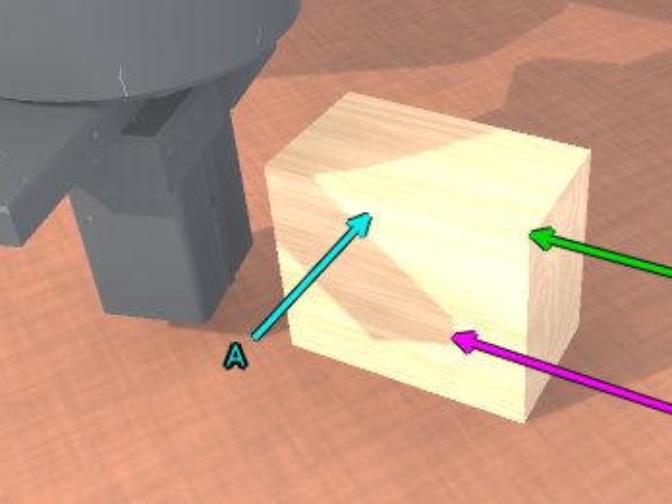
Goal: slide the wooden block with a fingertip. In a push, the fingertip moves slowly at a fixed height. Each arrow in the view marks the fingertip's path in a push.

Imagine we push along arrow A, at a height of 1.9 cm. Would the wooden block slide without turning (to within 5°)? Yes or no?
No
